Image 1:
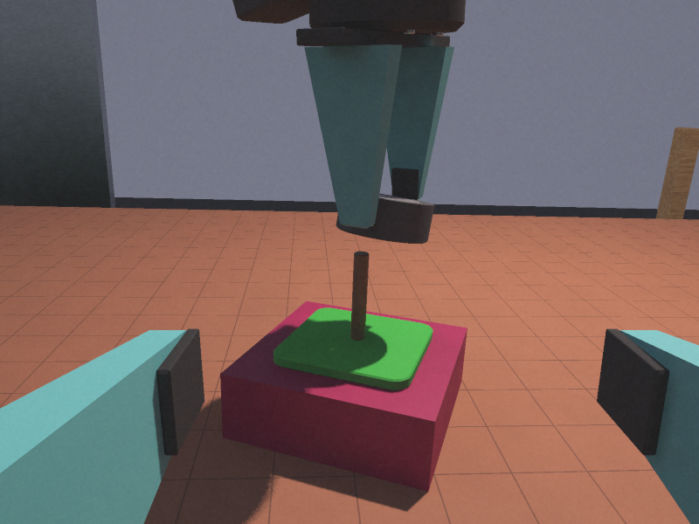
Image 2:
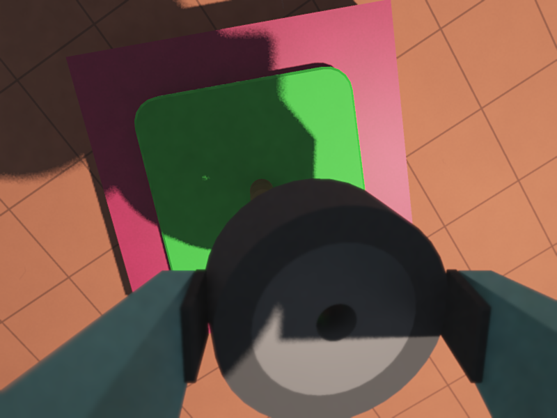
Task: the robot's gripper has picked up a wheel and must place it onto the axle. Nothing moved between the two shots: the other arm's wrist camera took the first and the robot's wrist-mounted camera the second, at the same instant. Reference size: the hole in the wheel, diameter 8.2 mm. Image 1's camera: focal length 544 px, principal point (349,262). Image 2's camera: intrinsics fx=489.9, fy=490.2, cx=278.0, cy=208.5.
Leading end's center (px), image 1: (381,234)
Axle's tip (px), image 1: (361,253)
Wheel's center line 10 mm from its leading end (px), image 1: (384,214)
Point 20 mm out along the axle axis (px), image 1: (363,214)
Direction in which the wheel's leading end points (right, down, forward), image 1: [-0.16, 0.97, 0.18]
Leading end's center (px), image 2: (308,278)
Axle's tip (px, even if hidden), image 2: (269,237)
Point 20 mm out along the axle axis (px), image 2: (274,271)
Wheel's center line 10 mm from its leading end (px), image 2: (321,299)
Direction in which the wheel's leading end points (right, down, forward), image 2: [-0.23, -0.32, 0.92]
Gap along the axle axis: 9 mm
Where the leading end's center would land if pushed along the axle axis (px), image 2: (303,262)
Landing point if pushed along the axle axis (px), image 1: (380,251)
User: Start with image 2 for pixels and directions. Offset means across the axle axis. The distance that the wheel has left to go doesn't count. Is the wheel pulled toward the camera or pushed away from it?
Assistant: pushed
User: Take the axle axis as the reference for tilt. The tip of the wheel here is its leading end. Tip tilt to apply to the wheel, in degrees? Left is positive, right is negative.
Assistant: -9°
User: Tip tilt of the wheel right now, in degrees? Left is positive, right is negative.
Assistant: +9°
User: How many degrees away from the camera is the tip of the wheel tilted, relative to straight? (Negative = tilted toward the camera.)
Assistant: -5°
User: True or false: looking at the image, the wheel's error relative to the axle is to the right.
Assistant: True
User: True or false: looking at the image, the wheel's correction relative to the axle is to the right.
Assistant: False
